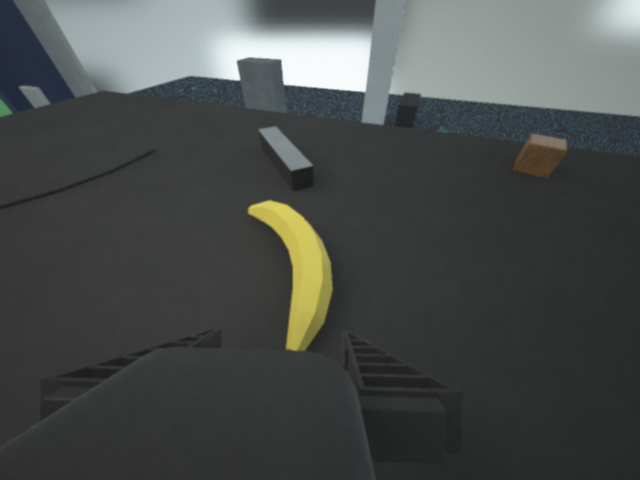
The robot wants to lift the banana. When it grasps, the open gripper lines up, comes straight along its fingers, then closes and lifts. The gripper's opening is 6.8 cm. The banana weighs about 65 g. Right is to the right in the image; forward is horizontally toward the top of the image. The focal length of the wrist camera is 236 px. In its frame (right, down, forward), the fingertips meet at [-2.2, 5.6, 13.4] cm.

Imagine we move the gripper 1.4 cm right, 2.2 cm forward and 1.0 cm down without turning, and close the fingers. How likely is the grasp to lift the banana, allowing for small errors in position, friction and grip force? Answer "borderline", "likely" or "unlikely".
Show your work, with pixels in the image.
Open fingertips: [257, 310] and [359, 312]
Their height above the table: 1.1 cm
Way in: clear.
The fingers overlap it by 1.3 cm from their tips.
Width at the pads: 2.3 cm
Once gripped, the pads press on it about 10° from head-on.
Weight: about 65 g
Center of mass: [296, 249]
The pads can hold that.
Answer: likely

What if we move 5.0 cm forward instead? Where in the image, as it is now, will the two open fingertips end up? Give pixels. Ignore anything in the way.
[242, 268] and [336, 270]
